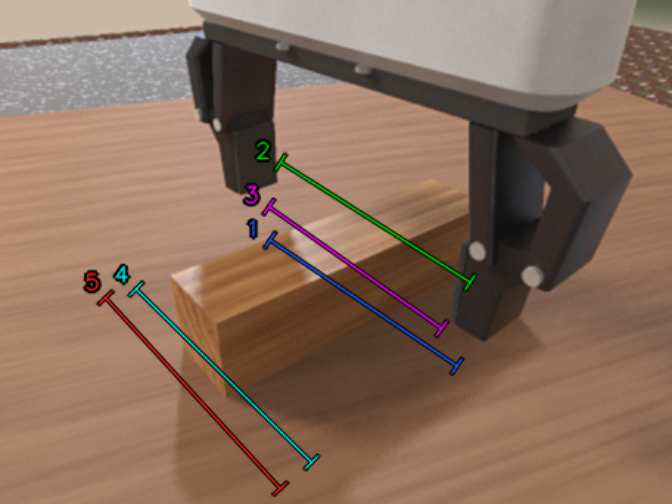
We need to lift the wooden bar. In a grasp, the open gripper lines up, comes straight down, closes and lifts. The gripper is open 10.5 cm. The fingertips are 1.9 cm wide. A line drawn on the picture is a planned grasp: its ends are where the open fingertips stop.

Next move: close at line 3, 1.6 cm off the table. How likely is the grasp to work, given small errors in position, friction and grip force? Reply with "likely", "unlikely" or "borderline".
likely
